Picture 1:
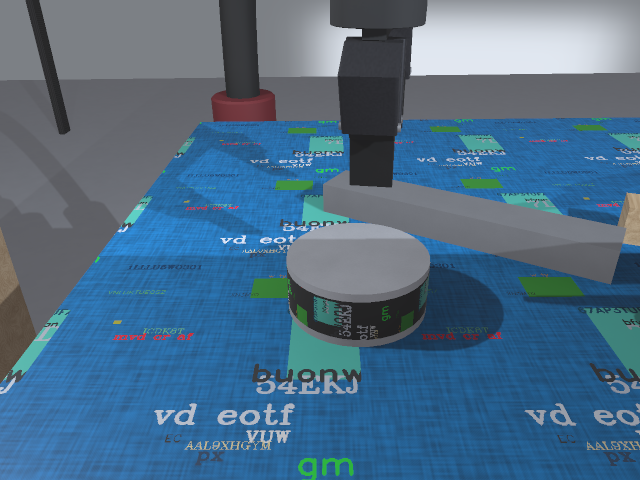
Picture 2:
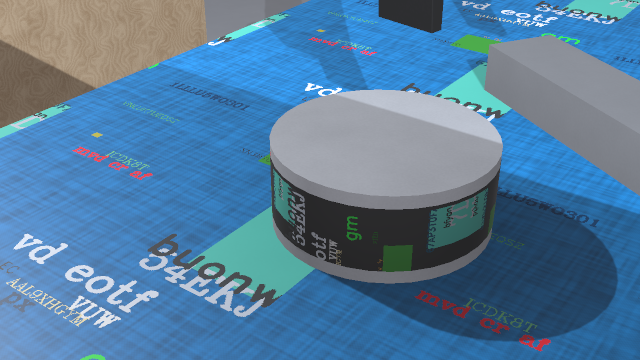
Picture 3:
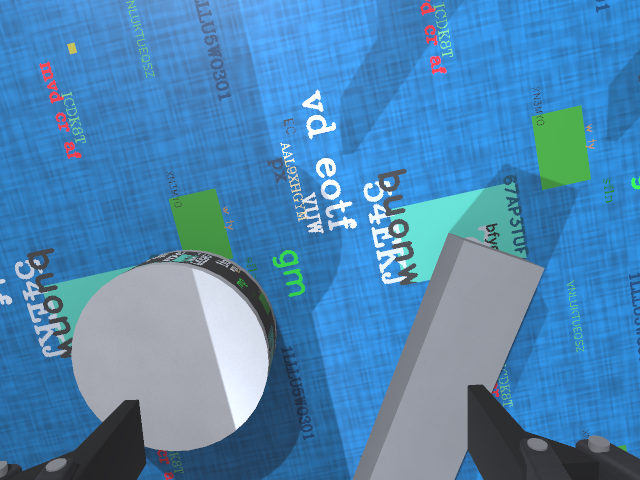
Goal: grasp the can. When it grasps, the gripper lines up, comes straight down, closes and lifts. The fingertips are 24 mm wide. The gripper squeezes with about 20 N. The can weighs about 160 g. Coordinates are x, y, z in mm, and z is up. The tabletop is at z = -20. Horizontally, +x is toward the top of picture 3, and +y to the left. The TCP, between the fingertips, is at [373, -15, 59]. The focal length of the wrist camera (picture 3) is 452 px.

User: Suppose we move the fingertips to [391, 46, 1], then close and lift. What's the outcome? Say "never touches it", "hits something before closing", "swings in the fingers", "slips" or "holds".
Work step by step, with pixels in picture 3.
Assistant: Open fingertips: [55, 321] and [293, 310]
Their height above the table: 21 mm
Way in: clear.
The fingers overlap it by 14 mm from their tips.
Width at the pads: 83 mm
Once gripped, the pads press on it about 10° from head-on.
Weight: about 160 g
Center of mass: [182, 345], 15 mm horizontally from the middle of where it's gripped
The pads can hold that.
Answer: holds
